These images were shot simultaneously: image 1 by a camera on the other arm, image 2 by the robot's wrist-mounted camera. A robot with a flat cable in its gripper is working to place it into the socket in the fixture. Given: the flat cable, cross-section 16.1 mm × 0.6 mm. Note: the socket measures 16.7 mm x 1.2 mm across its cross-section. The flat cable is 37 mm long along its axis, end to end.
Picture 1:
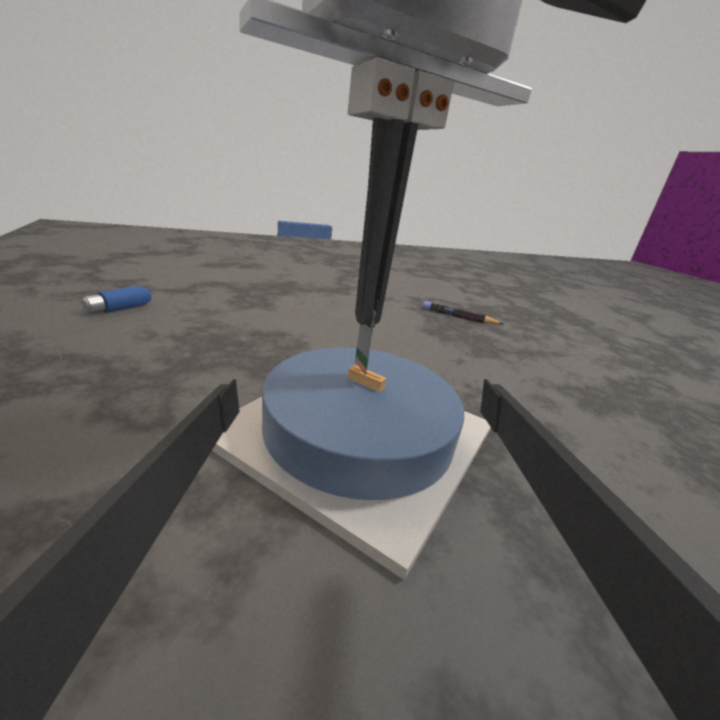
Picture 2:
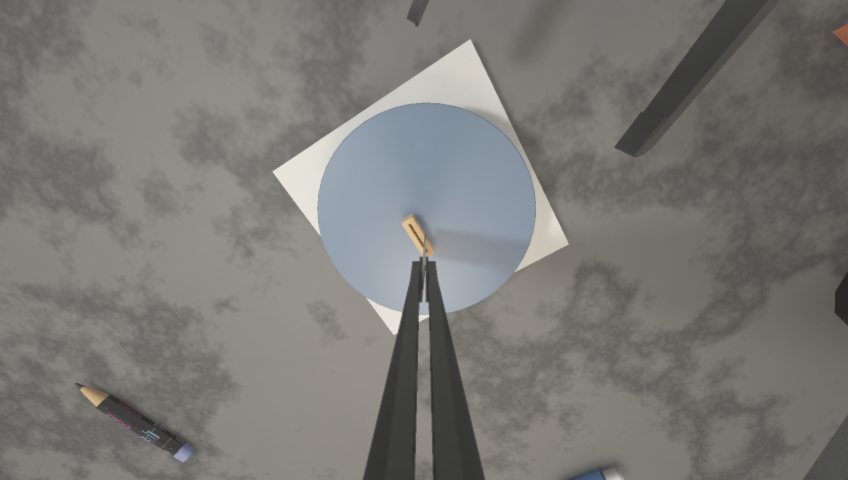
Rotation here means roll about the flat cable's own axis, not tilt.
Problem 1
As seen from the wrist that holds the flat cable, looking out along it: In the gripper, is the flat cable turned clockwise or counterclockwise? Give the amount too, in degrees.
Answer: clockwise, 4 deg

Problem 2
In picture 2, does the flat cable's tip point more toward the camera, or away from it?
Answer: away
